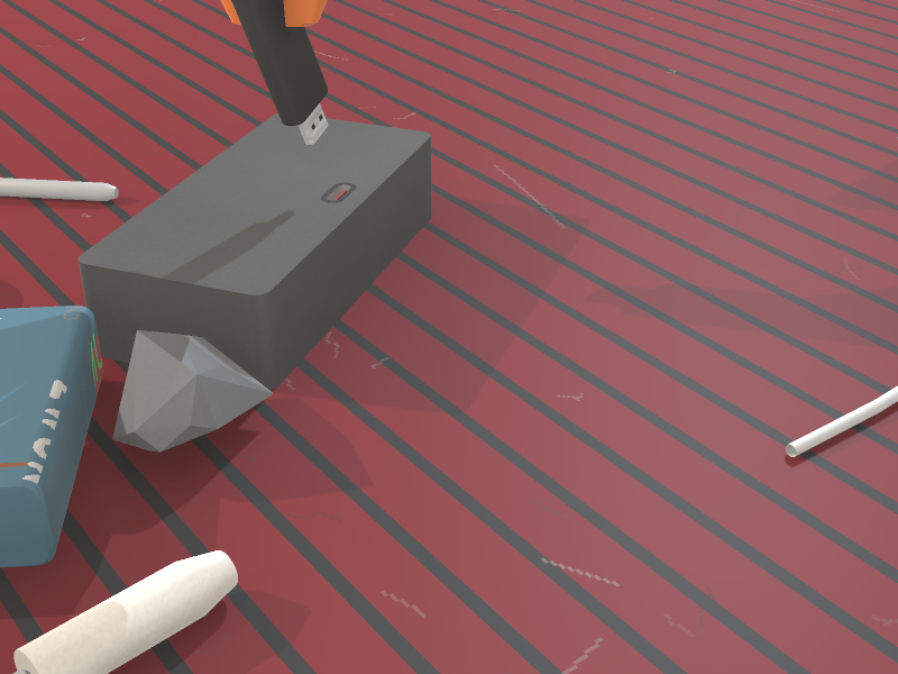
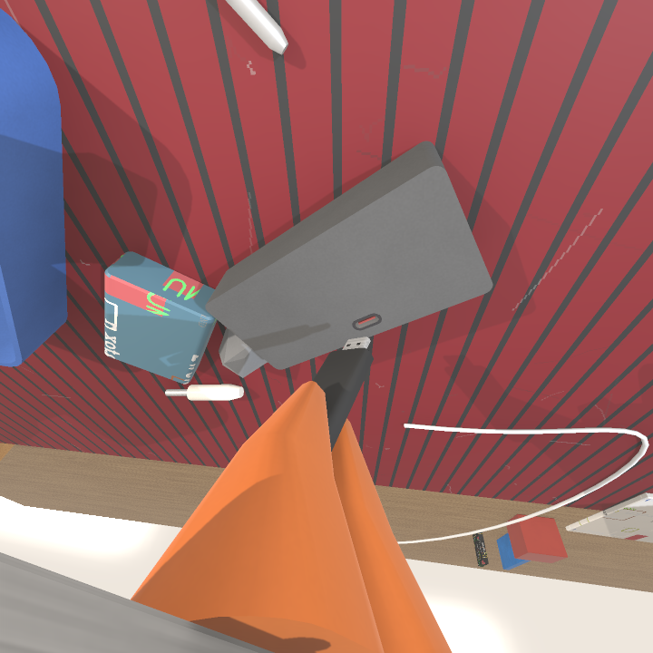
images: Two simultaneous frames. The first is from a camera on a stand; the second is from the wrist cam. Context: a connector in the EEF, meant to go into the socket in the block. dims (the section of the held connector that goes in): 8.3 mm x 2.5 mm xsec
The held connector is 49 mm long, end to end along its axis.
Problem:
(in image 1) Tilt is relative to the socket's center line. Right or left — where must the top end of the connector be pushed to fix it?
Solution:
It must be pushed to the right.

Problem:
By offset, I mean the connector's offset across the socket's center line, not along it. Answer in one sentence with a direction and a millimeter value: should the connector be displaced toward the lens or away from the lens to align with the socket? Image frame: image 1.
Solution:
It should be displaced 2.2 mm toward the lens.

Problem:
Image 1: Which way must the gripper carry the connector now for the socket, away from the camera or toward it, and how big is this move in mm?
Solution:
Toward the camera, 2.2 mm.

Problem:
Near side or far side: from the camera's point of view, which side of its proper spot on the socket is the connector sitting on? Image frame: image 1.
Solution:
Far side

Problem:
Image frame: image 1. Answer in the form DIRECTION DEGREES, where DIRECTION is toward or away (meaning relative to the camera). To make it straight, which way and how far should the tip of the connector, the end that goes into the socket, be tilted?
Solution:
toward 7

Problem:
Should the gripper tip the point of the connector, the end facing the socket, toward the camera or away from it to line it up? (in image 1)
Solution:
Toward the camera

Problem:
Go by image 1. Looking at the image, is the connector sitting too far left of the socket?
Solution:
Yes

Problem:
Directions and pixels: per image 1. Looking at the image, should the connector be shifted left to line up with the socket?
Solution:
No
